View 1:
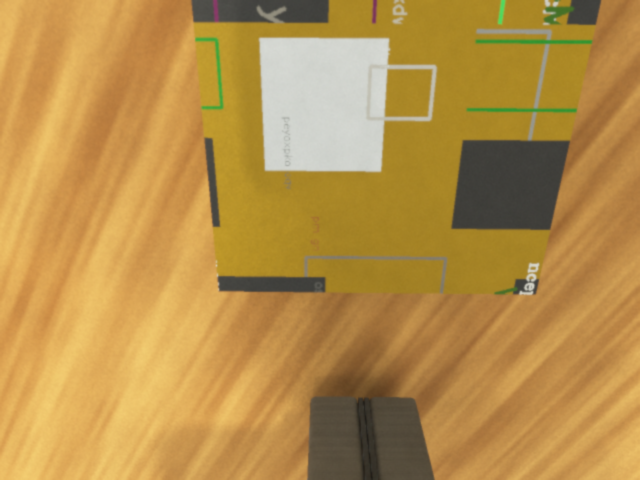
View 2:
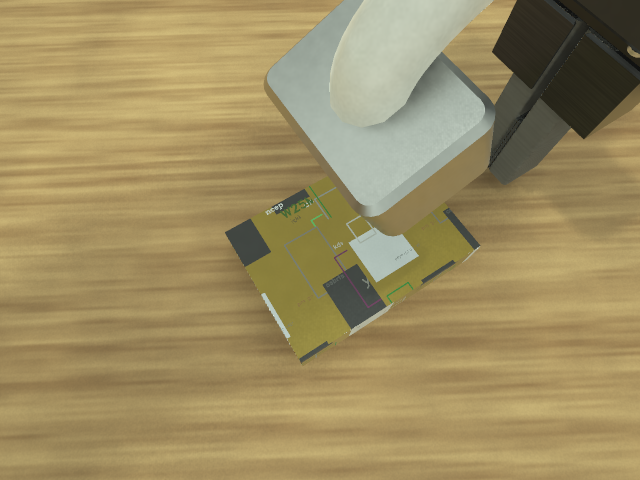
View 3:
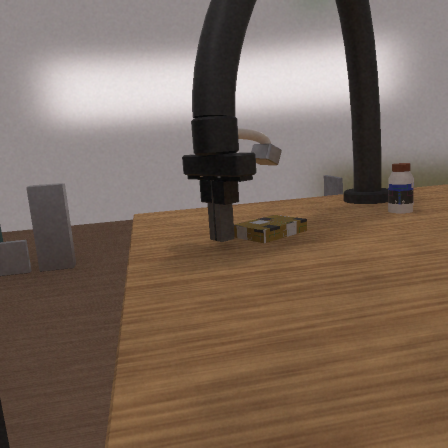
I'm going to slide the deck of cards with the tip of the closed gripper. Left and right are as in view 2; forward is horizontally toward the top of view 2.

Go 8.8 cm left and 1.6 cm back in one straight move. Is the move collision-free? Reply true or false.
false
